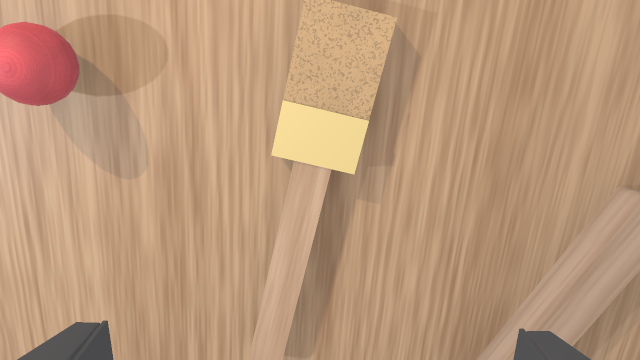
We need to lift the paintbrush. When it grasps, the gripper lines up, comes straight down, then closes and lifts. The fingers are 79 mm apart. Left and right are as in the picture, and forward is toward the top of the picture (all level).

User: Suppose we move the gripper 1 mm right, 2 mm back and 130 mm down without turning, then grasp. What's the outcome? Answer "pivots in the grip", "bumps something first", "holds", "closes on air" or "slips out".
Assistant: holds

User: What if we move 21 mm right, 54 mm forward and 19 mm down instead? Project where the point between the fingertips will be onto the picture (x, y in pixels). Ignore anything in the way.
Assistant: [415, 72]

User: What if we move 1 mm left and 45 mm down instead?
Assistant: [310, 253]
